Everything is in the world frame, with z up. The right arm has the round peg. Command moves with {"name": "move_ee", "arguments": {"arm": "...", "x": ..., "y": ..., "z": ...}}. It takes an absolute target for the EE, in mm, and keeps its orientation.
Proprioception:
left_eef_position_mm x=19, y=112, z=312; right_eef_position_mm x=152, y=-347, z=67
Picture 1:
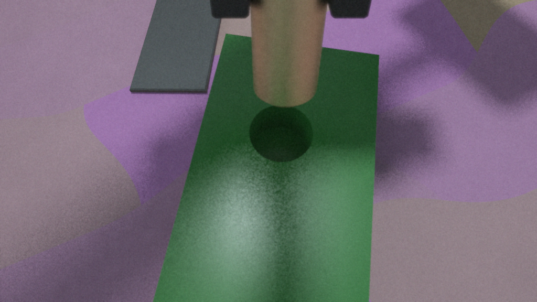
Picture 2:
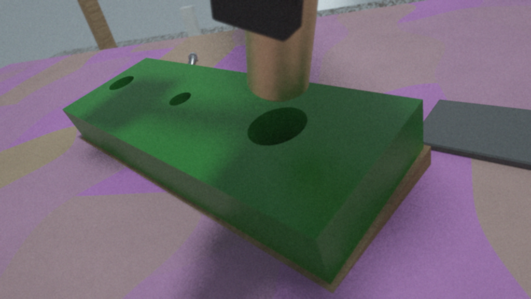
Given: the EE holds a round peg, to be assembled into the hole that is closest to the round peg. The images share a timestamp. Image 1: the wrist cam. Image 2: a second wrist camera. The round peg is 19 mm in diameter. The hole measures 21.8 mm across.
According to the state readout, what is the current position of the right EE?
x=152, y=-347, z=67
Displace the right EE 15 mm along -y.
{"name": "move_ee", "arguments": {"arm": "right", "x": 152, "y": -362, "z": 67}}
